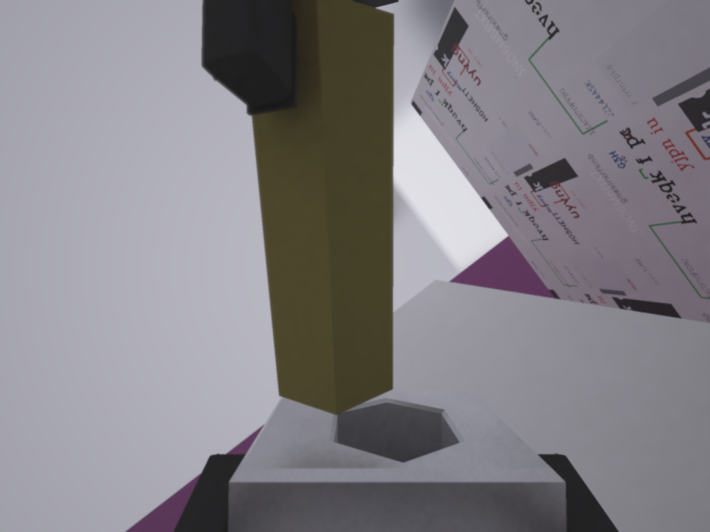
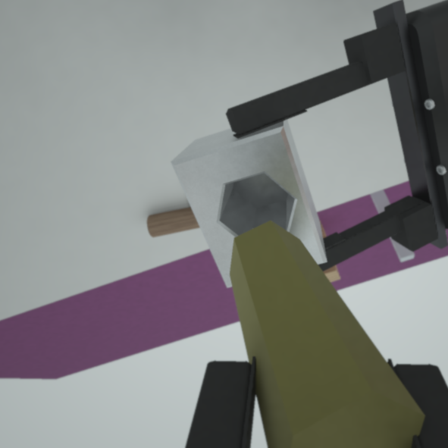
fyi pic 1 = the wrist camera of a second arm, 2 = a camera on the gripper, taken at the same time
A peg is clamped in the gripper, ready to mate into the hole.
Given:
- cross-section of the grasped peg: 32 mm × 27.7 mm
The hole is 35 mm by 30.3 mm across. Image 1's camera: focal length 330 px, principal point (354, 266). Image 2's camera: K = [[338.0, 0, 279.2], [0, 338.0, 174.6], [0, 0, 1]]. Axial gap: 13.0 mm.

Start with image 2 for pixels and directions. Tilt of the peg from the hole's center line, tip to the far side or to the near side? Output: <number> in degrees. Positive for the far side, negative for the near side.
+6
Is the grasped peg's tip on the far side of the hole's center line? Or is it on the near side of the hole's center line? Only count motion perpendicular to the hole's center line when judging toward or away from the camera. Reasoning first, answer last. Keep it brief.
Image 2: tip at (265, 256), hole at (256, 210)
Image 1: tip at (336, 373), hole at (393, 423)
Let g be the gap along the axis, d the offset away from image 2's camera, and s the offset to the right in image 2
s ≈ 6.8 mm
In image 2 it looks 17.5 mm out along the axis: 0.44 g + 0.9 d - 0.05 s = 17.5
In image 1 it looks 11.3 mm out along the axis: 0.92 g + 0.14 d - 0.37 s = 11.3
Solving: g = 13.0 mm, d = 13.5 mm
Answer: Far side
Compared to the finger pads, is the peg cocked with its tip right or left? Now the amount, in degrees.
Left, 16 degrees
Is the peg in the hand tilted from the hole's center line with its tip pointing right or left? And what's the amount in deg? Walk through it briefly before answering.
Tip at (265, 256)
50 mm back along its center line: (304, 345)
If it were straight, that would be at (252, 359)
The difference has a component of 49.0 px right
At about 3.66 px/mm, that's 49.0 / 3.66 = 13.4 mm
Its tail end leans asin(13.4 / 50) = 16° that way, so its tip points left
Answer: Left, 16 degrees
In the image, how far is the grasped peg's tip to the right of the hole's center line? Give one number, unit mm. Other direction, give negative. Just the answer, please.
+6.8
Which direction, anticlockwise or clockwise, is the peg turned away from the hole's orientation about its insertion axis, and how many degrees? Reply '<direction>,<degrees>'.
anticlockwise,3
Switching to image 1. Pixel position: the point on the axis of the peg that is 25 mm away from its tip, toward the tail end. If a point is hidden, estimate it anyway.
(332, 284)
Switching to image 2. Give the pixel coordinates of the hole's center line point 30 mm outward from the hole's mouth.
(248, 248)
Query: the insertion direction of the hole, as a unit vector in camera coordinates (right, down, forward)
[0.03, -0.34, 0.94]
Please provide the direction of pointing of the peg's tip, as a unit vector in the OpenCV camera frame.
[-0.26, -0.26, 0.93]
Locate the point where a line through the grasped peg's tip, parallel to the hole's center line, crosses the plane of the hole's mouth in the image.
(267, 240)
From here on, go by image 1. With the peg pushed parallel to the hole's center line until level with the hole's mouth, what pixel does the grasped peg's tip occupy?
(336, 423)
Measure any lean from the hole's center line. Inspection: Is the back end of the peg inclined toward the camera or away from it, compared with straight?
The back end is inclined 17° toward the camera.
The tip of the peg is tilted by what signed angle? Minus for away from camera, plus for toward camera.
-17°
